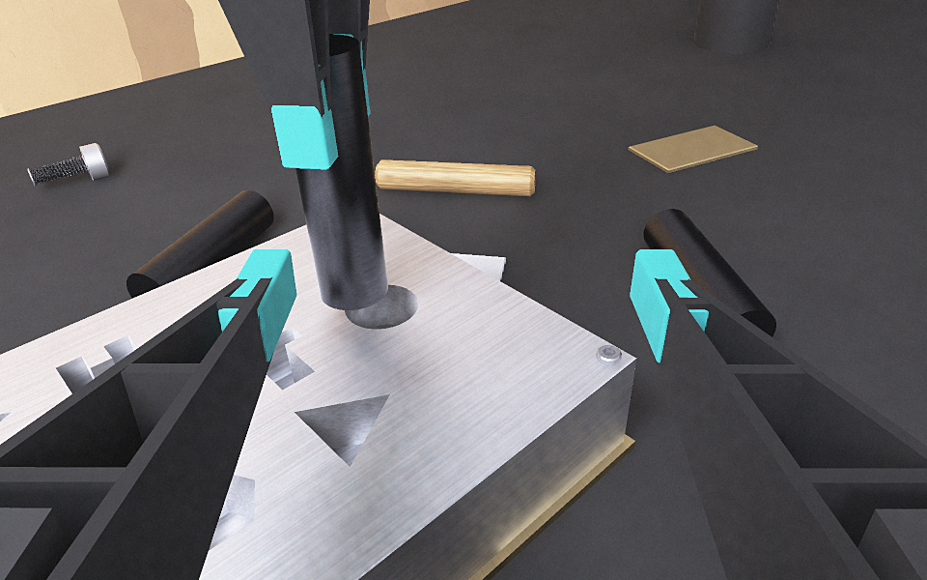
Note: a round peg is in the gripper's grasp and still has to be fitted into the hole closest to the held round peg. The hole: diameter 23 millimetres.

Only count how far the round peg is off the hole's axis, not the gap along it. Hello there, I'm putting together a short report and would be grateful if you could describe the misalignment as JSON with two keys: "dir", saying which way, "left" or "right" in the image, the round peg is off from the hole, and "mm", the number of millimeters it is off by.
{"dir": "left", "mm": 8}
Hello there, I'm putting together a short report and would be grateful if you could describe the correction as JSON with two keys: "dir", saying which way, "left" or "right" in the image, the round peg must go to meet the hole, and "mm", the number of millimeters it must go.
{"dir": "right", "mm": 8}
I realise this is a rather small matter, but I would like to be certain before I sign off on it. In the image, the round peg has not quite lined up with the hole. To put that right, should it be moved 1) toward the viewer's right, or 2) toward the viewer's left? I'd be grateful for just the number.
1
